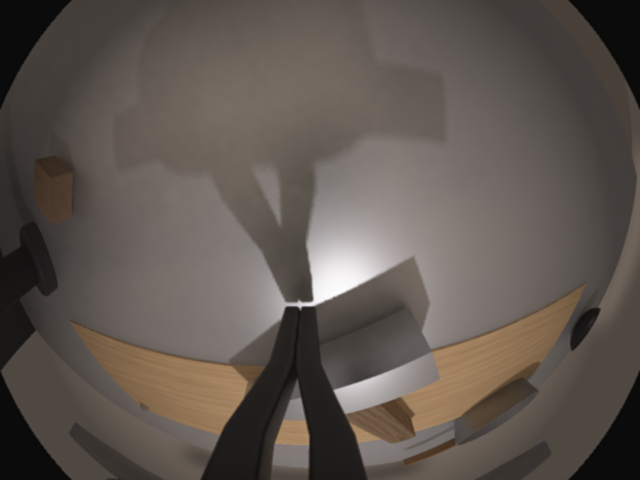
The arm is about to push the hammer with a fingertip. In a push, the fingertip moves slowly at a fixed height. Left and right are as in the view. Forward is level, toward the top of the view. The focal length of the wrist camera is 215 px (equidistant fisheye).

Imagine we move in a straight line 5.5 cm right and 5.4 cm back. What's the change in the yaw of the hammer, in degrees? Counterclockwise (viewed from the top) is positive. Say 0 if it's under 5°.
-40

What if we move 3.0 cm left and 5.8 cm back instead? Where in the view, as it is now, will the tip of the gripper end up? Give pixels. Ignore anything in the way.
(259, 379)
